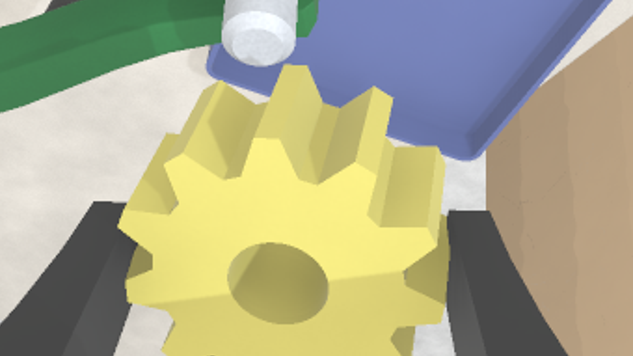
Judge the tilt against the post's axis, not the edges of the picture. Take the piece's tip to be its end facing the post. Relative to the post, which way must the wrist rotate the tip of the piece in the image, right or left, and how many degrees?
Left, 9 degrees
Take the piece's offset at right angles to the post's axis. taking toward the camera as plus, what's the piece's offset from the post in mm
-1.0 mm
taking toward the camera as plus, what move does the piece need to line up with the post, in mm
+1.0 mm
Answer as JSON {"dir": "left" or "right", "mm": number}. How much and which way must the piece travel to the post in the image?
{"dir": "left", "mm": 8.9}
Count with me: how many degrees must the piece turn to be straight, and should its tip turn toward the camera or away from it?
18 degrees, toward the camera.
